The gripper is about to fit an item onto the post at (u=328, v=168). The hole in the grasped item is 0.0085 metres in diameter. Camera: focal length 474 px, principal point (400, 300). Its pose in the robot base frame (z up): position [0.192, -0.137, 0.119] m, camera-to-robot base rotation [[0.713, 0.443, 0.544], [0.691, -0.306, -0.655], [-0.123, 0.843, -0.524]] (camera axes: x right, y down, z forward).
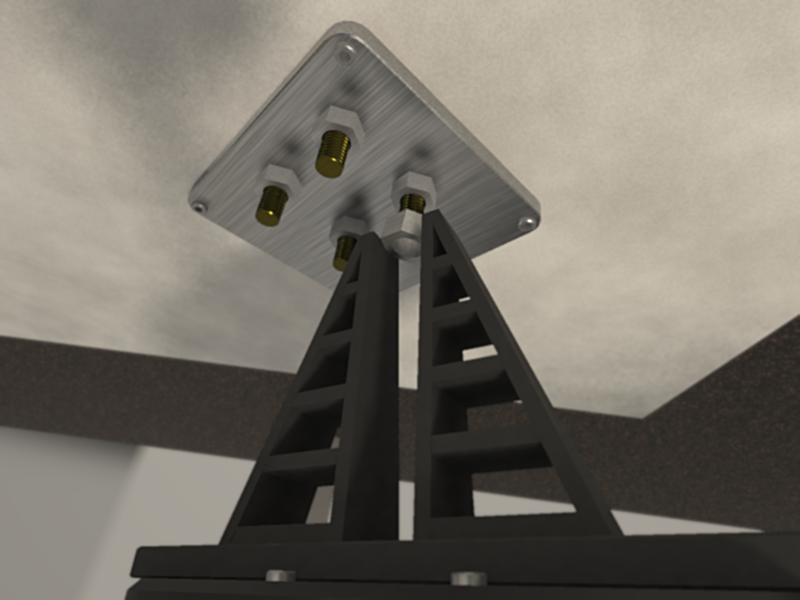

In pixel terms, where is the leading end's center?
(413, 226)
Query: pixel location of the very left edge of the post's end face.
(314, 165)
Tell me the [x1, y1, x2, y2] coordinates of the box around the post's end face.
[314, 157, 342, 179]
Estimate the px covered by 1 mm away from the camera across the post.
2.7
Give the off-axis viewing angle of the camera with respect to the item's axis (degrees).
54
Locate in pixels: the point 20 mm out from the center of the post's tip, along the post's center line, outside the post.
(312, 224)
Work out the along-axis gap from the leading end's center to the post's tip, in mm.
13.4
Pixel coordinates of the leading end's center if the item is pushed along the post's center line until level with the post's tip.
(418, 190)
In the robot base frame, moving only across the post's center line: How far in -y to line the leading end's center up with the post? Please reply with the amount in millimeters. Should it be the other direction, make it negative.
13.6
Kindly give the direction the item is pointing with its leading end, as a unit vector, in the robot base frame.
[0.02, 0.12, -0.99]
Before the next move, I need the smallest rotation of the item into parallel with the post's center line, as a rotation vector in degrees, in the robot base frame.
[-7, 1, 0]
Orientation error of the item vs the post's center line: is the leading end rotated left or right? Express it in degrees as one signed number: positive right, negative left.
5
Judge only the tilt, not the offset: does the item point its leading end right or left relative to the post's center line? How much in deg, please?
5 degrees right
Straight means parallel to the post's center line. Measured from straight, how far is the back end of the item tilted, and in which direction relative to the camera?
5°, away from the camera
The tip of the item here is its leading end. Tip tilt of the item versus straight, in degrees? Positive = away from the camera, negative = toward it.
-5°
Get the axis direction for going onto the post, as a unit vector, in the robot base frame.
[0.00, 0.00, -1.00]
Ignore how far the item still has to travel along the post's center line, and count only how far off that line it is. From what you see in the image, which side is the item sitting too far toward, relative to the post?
The right
